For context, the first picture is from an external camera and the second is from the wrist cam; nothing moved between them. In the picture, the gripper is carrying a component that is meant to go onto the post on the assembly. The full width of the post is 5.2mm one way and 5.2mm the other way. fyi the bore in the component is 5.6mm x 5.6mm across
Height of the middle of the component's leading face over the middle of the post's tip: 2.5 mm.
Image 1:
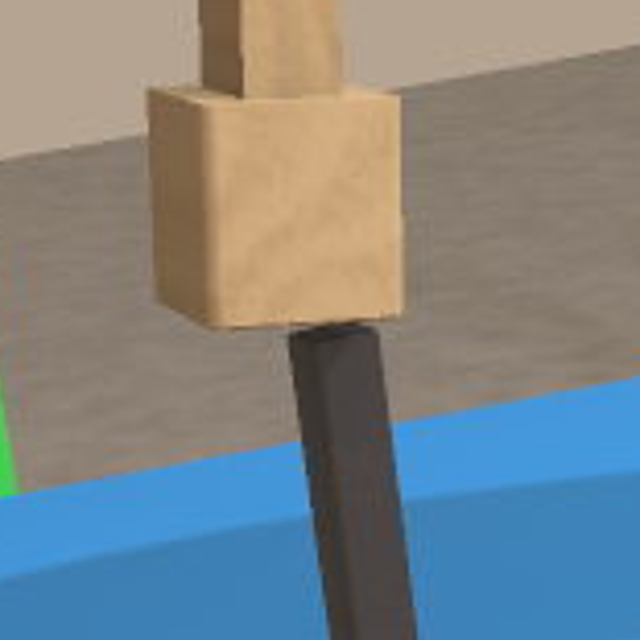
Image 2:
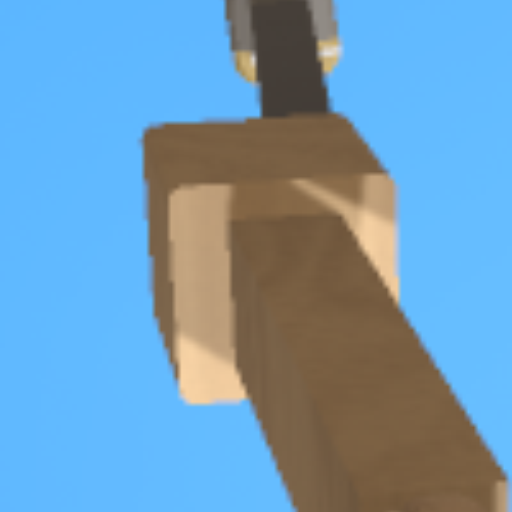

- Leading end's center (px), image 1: (277,310)
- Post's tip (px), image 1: (332,332)
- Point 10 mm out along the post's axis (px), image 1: (313,193)
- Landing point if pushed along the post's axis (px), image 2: (250,209)
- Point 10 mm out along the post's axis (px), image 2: (316,241)
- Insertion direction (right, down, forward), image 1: [0.10, 0.92, 0.38]
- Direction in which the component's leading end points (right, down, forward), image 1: [0.00, 0.95, 0.32]
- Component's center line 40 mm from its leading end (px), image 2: (363,439)
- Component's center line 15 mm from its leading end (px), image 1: (271,92)
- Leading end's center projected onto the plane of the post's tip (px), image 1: (282,345)
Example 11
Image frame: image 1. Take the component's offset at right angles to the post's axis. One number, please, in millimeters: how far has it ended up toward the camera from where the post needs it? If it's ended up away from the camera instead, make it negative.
+2.1 mm
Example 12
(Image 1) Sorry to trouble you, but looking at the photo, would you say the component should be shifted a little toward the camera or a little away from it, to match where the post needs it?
away
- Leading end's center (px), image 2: (251,220)
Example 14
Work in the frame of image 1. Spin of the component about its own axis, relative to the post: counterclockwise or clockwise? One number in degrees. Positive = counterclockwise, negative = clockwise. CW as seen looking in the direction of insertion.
-7
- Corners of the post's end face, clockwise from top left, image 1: (283,334), (348,319), (380,330), (315,345)
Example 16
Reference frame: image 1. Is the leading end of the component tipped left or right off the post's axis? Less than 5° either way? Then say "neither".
Left
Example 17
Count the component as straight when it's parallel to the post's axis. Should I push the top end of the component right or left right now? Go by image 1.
Left
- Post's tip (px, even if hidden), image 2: (309,194)
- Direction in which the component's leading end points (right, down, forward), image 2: [-0.25, -0.44, 0.86]
